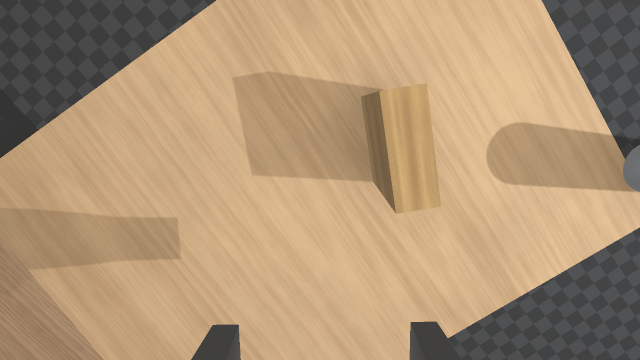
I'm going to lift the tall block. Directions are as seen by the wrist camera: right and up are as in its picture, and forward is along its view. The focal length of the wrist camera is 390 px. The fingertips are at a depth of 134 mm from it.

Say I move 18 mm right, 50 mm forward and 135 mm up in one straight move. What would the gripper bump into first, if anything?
The tall block

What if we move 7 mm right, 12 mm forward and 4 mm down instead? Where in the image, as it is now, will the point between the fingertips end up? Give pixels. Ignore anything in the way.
(344, 349)
